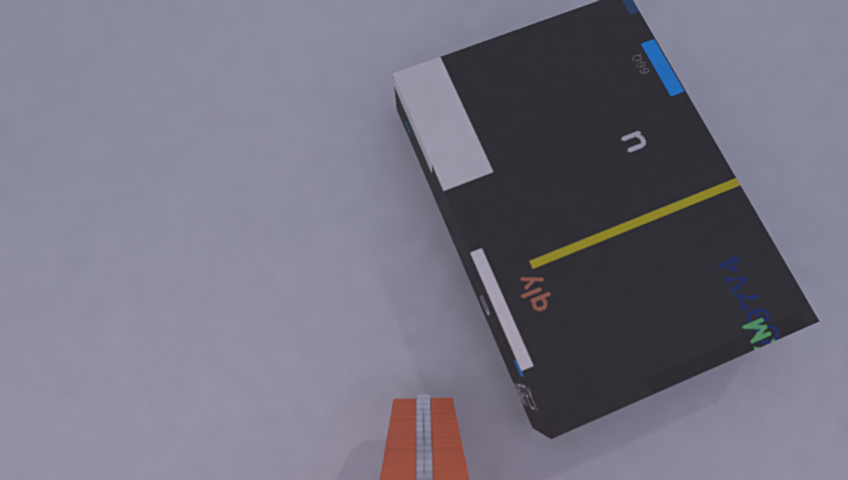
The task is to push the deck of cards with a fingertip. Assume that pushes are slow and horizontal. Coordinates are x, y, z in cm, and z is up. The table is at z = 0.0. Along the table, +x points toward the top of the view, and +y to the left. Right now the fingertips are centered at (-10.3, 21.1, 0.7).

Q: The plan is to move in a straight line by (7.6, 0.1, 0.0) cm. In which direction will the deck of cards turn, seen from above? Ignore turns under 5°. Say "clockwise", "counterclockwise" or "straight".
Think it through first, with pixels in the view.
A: The push goes from (423, 419) to (418, 113).
In the view, it goes mostly up.
The center of mass is at (581, 202). Projected to the push's height, it's at (578, 205).
The push's line passes left of the center of mass.
Pushing up, left of the center of mass, turns it clockwise.
Answer: clockwise

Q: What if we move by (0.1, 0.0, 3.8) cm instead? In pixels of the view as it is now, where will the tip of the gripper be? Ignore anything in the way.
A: (423, 438)

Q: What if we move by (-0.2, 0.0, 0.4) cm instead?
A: (422, 429)
